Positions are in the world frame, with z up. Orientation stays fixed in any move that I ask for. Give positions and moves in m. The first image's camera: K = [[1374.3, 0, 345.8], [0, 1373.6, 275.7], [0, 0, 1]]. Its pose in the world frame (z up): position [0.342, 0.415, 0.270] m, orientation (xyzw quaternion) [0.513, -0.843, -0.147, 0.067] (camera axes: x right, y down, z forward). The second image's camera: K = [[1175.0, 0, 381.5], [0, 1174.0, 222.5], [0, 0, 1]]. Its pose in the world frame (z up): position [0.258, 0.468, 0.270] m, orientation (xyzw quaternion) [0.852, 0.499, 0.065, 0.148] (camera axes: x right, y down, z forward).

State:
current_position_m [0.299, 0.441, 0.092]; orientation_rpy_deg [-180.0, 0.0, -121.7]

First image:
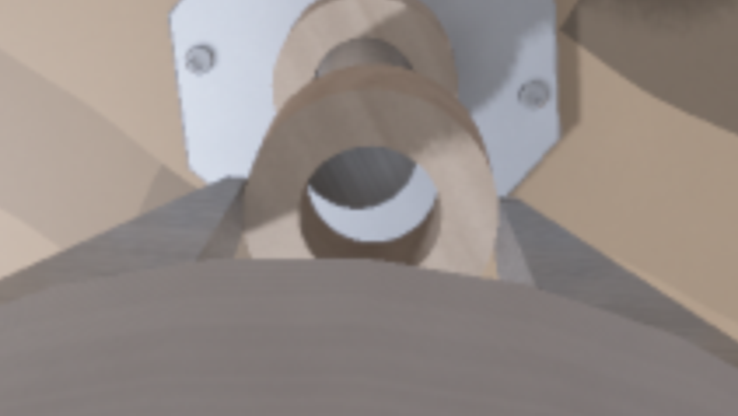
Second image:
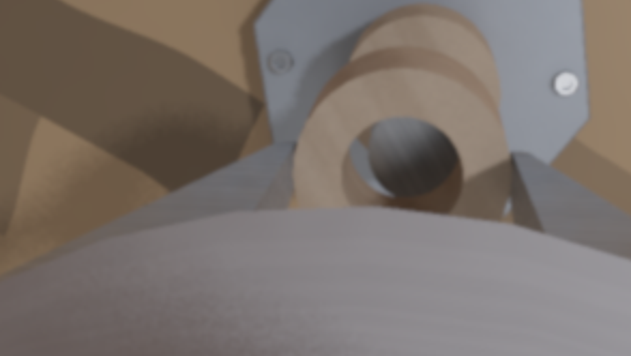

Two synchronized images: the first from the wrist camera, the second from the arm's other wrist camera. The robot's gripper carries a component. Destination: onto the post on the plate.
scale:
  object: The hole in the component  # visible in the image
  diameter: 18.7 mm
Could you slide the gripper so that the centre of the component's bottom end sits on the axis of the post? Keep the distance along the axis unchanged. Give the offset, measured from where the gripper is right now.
[0.004, 0.001, 0.000]

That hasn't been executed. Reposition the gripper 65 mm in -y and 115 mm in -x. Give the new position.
[0.184, 0.376, 0.092]
